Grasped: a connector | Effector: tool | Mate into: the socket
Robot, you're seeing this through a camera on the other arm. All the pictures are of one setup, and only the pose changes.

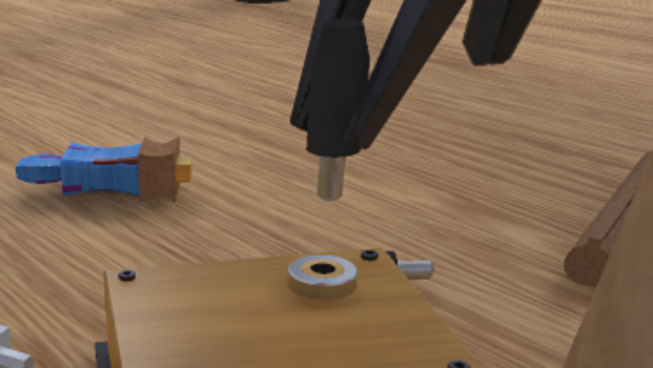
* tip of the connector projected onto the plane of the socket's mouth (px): [323, 268]
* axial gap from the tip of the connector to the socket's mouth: 17.1 mm

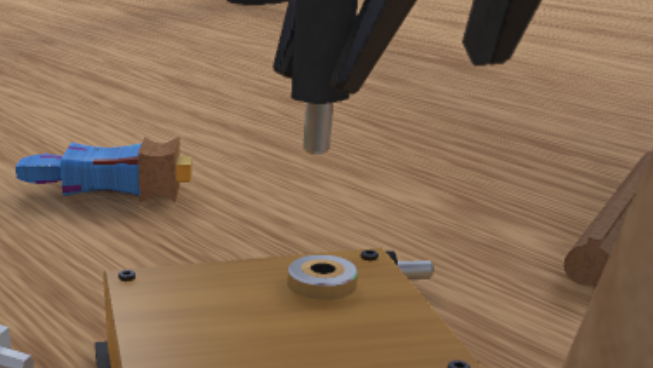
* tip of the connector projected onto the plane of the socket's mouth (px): [306, 282]
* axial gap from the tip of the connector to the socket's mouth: 29.9 mm

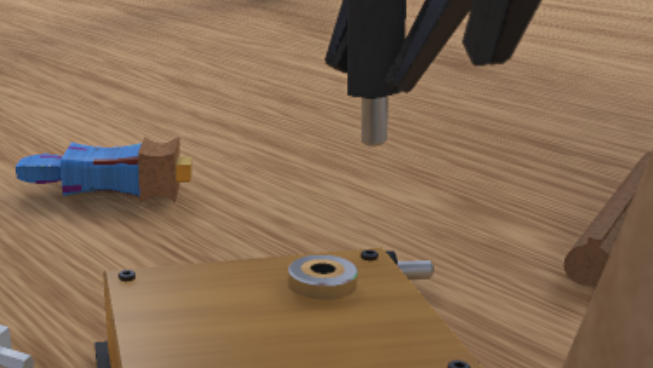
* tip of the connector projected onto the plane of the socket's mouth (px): [361, 259]
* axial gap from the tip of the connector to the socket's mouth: 27.3 mm

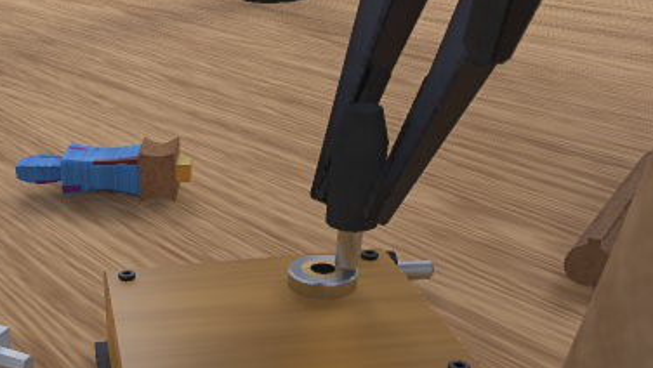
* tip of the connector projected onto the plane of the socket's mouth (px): [346, 268]
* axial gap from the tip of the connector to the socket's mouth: 0.5 mm

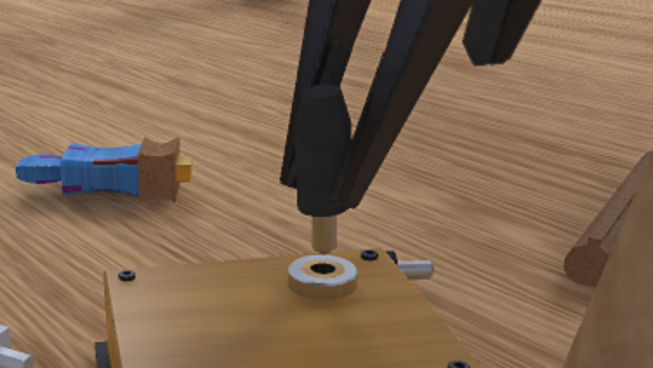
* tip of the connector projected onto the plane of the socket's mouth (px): [322, 270]
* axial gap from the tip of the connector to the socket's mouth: 5.3 mm

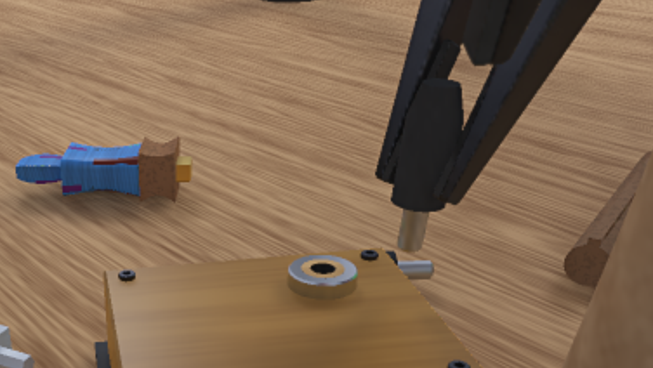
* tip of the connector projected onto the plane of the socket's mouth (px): [405, 270]
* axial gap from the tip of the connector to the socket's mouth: 5.3 mm
